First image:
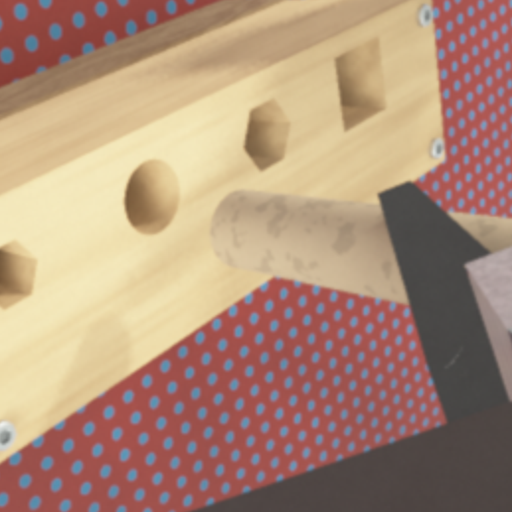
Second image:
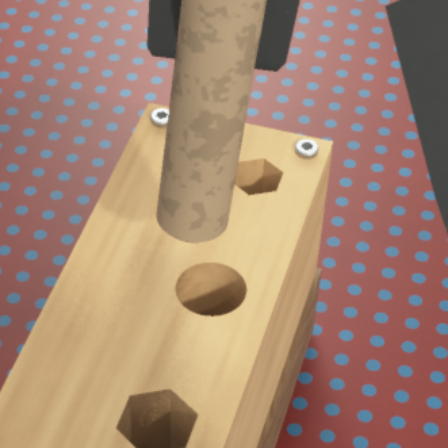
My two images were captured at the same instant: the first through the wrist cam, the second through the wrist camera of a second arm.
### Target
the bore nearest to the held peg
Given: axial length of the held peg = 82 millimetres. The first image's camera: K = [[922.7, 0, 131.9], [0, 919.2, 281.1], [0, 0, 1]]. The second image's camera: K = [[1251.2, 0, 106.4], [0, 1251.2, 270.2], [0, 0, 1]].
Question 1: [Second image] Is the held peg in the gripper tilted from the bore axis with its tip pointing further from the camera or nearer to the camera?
Nearer
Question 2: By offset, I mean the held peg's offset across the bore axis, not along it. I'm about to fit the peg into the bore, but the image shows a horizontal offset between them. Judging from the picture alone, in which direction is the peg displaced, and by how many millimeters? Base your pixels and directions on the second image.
Left, 4.8 mm.
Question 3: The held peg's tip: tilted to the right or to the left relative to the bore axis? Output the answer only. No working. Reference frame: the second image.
Left
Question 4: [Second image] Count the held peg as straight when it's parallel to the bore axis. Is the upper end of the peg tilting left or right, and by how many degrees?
Right, 5 degrees
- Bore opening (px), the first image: (152, 197)
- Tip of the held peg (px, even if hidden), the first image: (233, 227)
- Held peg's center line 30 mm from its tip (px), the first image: (348, 246)
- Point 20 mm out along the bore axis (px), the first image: (222, 207)
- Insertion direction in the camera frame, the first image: [-0.67, -0.17, 0.73]
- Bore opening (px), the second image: (211, 288)
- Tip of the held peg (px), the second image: (191, 224)
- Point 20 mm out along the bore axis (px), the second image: (213, 228)
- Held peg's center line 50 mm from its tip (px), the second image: (219, 27)
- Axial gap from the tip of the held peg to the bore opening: 0.0208 m
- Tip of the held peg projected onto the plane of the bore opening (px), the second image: (190, 287)
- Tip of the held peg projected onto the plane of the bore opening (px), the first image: (161, 215)
